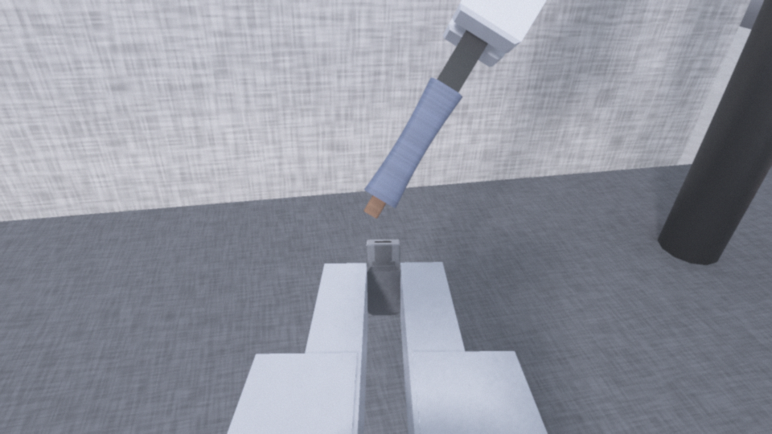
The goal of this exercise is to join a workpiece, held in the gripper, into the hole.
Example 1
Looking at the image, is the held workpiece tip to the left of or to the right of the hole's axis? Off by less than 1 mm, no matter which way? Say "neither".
Left
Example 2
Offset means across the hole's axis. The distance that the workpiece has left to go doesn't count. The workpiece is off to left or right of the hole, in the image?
Left
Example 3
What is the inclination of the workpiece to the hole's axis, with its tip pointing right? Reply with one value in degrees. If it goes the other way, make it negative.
-31.9
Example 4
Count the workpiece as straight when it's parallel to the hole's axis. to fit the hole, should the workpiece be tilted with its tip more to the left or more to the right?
right
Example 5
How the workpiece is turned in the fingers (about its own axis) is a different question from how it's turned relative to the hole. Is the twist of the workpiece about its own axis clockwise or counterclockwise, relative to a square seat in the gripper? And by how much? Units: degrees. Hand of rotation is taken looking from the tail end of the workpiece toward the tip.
Can't tell exactly from this view: somewhere between 6.0° clockwise and 24.0° counterclockwise. I'd look again from closer, or from another side.
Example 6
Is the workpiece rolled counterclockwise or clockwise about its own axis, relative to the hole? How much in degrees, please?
Unclear from this view: somewhere between 22.0° clockwise and 8.0° counterclockwise. I'd look again from closer, or from another side.
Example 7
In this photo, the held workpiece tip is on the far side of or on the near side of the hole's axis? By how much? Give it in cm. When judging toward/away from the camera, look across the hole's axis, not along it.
0.61 cm to the far side
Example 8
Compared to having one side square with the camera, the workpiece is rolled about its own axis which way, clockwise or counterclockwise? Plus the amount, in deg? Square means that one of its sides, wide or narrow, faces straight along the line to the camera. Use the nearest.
Can't tell exactly from this view: somewhere between 2.0° clockwise and 27.0° counterclockwise. I'd look again from closer, or from another side.
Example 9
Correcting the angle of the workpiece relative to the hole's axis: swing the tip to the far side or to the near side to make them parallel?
Far side
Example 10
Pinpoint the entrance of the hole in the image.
(383, 241)
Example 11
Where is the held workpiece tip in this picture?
(370, 214)
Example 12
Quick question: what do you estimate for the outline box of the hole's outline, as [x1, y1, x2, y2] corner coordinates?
[374, 240, 391, 242]
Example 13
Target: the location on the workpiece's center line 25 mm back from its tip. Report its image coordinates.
(409, 149)
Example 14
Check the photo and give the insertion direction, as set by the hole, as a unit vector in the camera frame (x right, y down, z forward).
[0.02, 0.99, 0.17]
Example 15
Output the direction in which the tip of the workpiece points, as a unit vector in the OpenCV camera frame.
[-0.51, 0.86, 0.07]
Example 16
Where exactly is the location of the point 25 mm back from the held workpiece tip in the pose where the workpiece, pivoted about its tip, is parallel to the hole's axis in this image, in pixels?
(368, 138)
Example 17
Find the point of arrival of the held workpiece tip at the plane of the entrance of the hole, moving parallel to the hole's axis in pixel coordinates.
(370, 238)
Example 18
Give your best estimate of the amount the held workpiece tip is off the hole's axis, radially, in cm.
0.73
